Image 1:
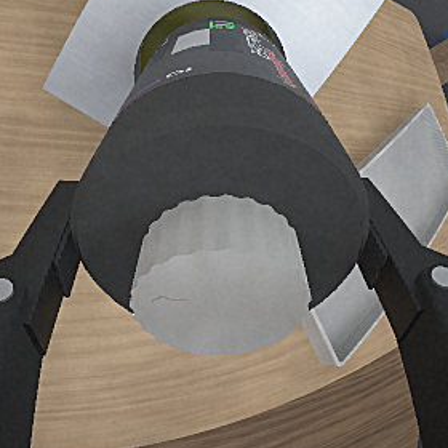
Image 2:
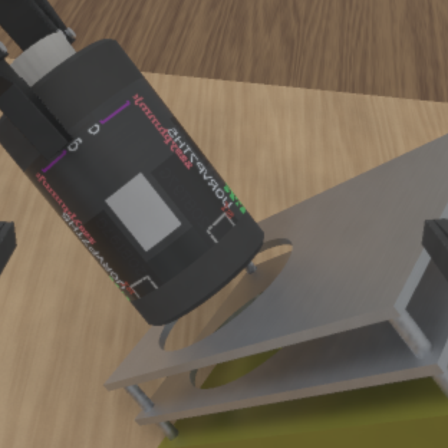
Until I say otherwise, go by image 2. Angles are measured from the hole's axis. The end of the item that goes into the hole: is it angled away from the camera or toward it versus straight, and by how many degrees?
Toward the camera, 4°
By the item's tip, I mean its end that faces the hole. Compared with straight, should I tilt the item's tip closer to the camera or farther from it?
Farther from the camera.
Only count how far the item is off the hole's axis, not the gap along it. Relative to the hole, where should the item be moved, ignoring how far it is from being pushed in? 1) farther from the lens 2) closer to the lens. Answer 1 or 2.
1
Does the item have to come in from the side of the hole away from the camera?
No
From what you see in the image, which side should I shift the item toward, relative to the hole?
The right
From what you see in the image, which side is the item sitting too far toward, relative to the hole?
The left
